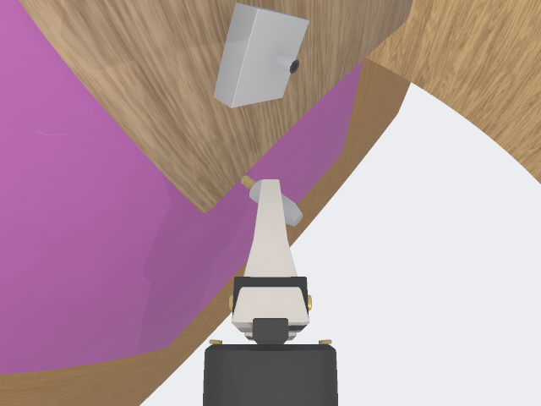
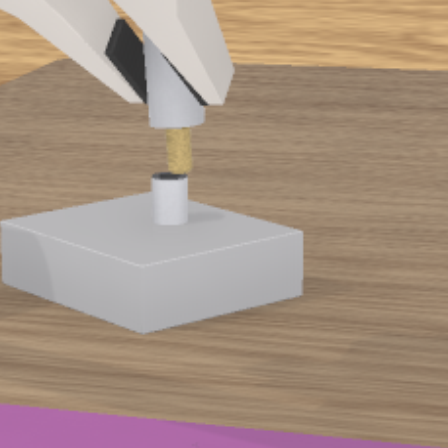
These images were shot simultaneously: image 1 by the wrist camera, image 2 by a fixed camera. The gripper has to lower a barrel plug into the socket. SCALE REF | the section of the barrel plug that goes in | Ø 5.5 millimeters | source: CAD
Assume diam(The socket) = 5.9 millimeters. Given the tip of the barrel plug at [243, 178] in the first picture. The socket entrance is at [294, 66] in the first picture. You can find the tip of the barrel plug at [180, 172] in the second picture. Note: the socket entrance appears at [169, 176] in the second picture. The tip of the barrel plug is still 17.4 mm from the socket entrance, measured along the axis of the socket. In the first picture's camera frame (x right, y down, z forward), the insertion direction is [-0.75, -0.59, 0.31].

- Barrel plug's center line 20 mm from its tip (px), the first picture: [268, 197]
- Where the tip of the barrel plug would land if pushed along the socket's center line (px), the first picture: [222, 162]
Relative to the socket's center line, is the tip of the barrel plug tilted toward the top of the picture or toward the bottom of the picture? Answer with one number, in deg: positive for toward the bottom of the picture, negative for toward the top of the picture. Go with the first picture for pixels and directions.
2
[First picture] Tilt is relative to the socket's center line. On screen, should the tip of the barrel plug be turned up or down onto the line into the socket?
up
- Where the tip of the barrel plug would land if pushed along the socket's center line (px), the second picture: [181, 248]
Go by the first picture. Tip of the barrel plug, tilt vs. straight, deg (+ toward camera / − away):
-3°
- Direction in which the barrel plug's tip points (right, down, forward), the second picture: [0.09, 0.96, 0.28]
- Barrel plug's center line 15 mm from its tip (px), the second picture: [175, 105]
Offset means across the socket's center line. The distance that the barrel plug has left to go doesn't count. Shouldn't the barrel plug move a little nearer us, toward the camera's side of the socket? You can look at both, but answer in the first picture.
No
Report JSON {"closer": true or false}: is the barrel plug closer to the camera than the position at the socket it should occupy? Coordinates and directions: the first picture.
{"closer": true}
